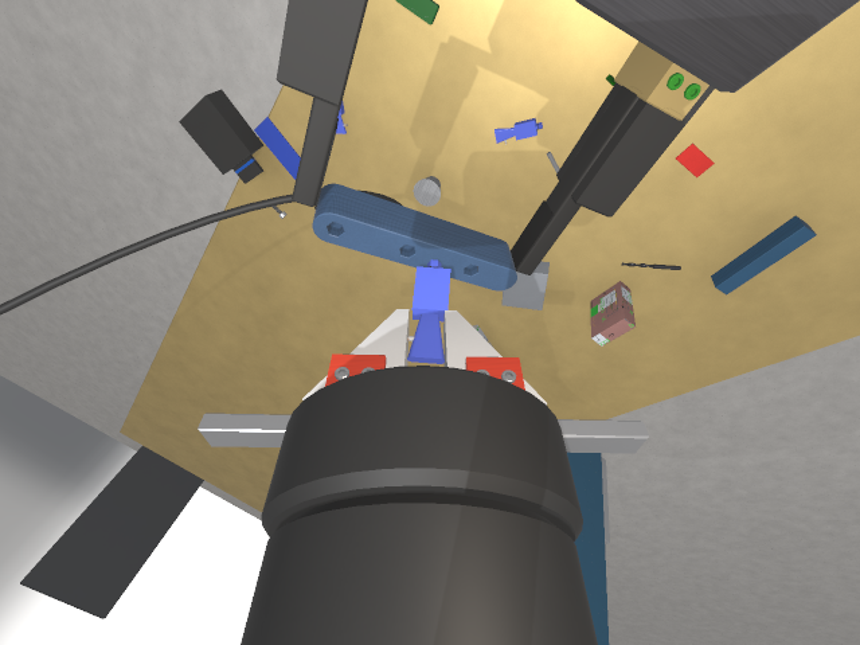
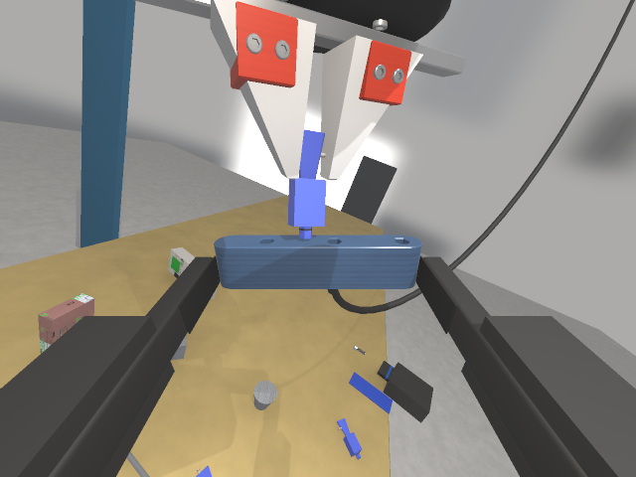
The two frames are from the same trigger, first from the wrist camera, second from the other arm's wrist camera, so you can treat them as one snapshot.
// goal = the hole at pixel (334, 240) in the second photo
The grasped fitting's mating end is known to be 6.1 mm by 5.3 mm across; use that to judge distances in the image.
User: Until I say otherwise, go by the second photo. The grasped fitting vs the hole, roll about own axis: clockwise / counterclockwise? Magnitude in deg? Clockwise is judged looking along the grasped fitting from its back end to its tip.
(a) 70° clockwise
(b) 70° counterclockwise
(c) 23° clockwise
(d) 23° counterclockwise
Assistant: d
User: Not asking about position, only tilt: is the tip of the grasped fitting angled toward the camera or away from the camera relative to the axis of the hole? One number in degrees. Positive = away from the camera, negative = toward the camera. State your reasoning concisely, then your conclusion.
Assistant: If it were straight, the grasped fitting would be seen about 68° from end-on
It's seen about 81° from end-on
Its back end leans 81 - 68 = 13° away from the camera, so its tip points toward the camera
So: -13
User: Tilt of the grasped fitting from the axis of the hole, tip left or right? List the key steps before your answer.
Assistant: Tip at (305, 238)
30 mm back along its center line: (307, 169)
If it were straight, that would be at (303, 168)
The difference has a component of 3.0 px right
At about 2.4 px/mm, that's 3.0 / 2.4 = 1.2 mm
Its back end leans asin(1.2 / 30) = 2° that way, so its tip points left
So: left
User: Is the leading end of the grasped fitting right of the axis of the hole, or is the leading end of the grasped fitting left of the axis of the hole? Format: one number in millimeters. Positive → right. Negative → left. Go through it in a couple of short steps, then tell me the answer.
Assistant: Tip at (305, 238), hole at (334, 240)
Gap along the axis ≈ 0.8 mm
Pushed straight in, it lands at (305, 239)
Its miss has a component of 28.6 px left
Scale that way ≈ 2.23 px/mm
Offset = 28.6 / 2.23 = 12.8 mm
So: -12.8
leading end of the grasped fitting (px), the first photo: (434, 263)
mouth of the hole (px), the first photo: (407, 251)
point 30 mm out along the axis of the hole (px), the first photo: (409, 304)
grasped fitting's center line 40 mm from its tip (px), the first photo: (427, 347)
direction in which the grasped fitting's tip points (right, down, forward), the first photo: [0.08, -0.87, 0.48]
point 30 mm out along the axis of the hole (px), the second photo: (336, 171)
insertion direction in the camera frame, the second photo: [0.00, 0.93, 0.37]
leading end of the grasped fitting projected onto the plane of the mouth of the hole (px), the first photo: (434, 262)
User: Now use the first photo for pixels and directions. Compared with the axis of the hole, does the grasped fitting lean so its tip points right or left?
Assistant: right
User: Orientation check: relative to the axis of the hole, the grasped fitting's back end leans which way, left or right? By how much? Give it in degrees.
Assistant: left, 8°
